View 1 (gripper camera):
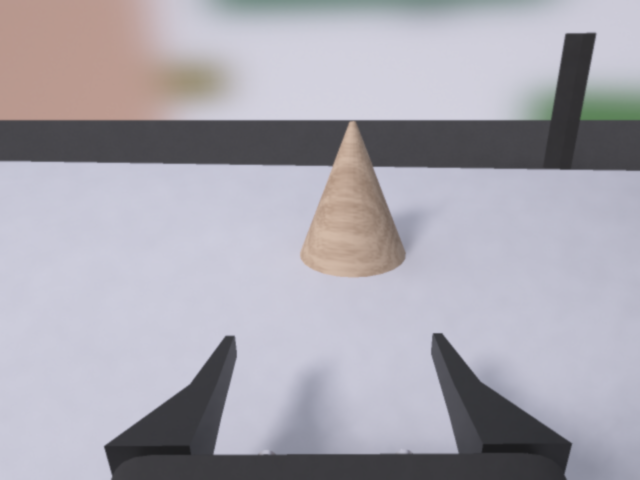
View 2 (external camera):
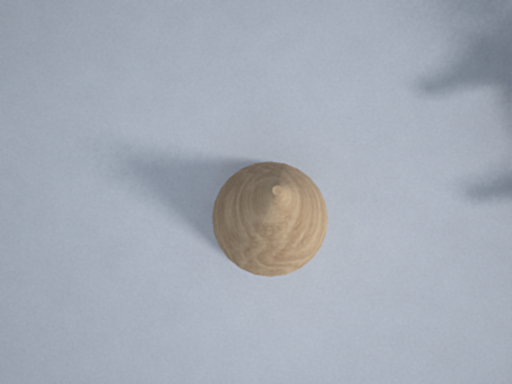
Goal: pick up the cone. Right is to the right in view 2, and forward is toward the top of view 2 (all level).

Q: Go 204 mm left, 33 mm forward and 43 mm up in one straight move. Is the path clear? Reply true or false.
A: true
